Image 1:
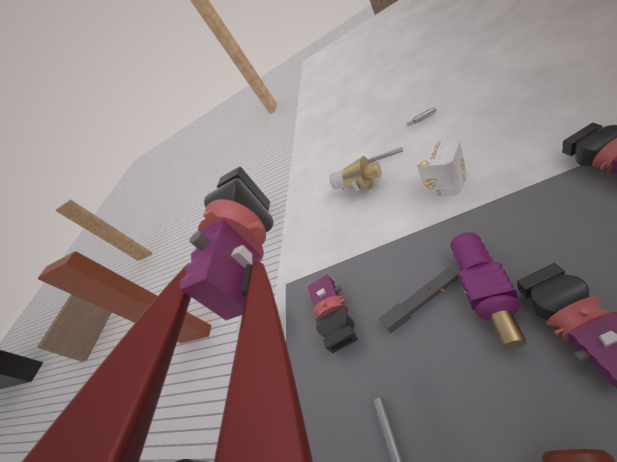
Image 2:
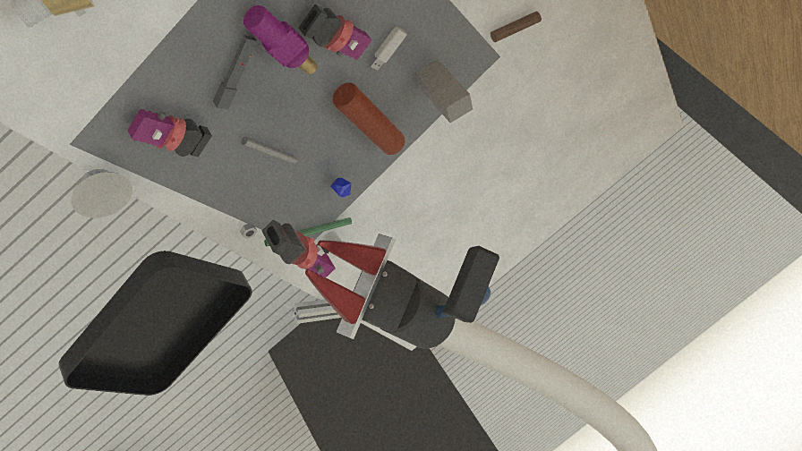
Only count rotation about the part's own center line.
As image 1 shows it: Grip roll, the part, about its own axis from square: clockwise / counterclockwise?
counterclockwise
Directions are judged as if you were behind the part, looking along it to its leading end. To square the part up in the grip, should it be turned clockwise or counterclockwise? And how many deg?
31° clockwise
